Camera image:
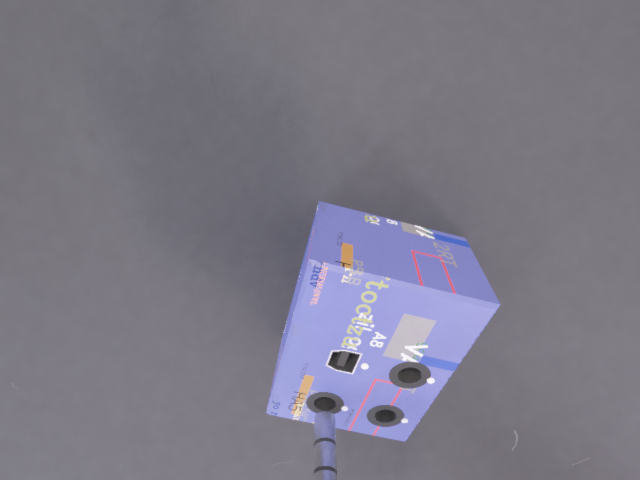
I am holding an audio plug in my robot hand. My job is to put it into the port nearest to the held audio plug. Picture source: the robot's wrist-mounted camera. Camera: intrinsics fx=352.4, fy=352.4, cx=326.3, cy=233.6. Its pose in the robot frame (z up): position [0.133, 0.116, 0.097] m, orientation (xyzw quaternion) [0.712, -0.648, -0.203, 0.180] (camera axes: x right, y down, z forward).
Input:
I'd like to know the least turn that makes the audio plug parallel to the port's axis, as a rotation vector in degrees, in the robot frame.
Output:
[-3, -3, 0]
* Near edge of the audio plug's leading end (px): [325, 410]
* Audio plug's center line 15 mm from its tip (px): [325, 466]
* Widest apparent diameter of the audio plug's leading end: 14 px
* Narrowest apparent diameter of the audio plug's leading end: 9 px
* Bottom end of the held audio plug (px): [324, 414]
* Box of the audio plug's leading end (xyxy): [317, 410, 331, 419]
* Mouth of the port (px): [325, 403]
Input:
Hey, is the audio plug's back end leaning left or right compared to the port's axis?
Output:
Right
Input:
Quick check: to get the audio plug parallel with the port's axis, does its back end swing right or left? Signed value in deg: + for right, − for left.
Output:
-4
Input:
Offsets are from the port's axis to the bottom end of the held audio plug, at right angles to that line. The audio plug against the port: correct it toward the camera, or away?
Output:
toward the camera
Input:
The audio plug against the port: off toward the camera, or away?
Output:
away
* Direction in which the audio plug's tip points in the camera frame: [-0.01, -0.48, 0.88]
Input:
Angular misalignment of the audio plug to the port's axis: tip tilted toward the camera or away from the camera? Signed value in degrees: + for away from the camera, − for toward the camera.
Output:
3
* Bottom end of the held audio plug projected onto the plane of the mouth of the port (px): [325, 408]
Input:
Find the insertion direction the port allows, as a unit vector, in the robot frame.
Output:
[0.00, 0.00, -1.00]
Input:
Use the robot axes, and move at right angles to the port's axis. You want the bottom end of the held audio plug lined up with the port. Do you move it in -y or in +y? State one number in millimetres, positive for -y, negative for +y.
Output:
-0.2
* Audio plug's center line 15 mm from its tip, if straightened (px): [321, 467]
